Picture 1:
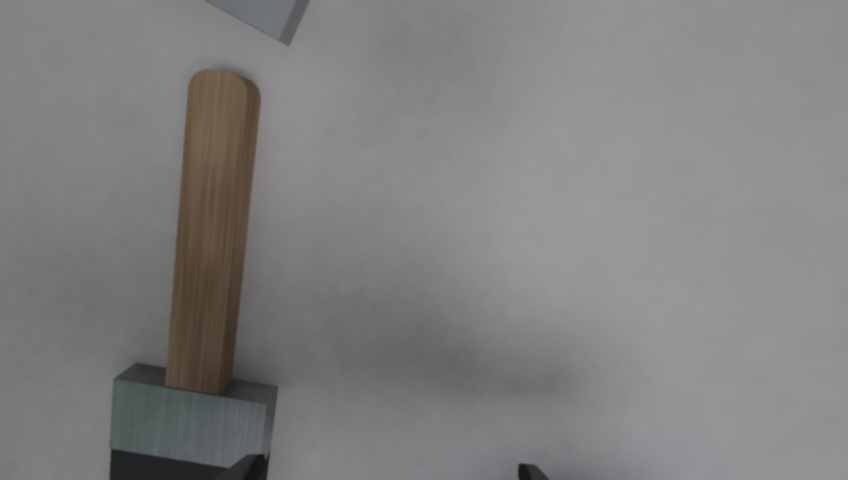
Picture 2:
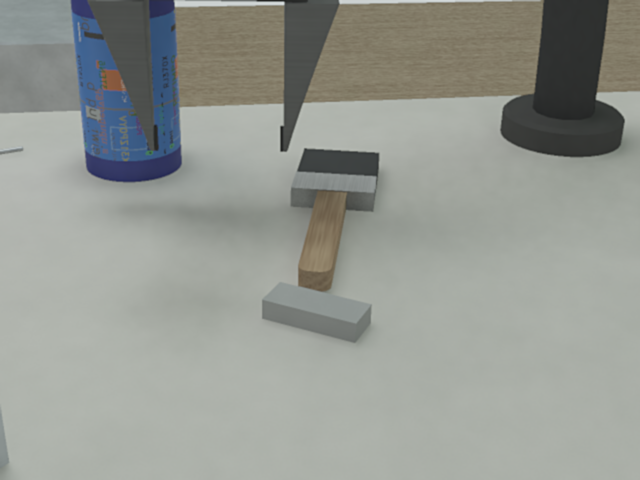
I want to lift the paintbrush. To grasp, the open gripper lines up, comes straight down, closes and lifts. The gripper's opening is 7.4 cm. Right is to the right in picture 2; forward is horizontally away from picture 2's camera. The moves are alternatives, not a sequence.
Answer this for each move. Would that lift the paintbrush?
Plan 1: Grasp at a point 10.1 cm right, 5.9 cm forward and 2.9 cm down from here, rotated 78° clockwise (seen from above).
No.
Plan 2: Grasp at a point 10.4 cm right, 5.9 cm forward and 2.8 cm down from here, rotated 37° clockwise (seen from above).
No.
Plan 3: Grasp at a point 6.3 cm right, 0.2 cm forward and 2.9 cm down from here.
Yes.
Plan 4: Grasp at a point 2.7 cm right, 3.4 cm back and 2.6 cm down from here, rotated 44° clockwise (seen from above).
No.
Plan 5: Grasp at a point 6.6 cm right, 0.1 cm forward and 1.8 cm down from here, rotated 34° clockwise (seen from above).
No.
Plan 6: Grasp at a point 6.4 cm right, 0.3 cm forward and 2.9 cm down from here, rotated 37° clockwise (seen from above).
Yes.
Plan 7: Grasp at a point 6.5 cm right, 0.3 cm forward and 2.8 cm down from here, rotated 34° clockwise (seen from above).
Yes.
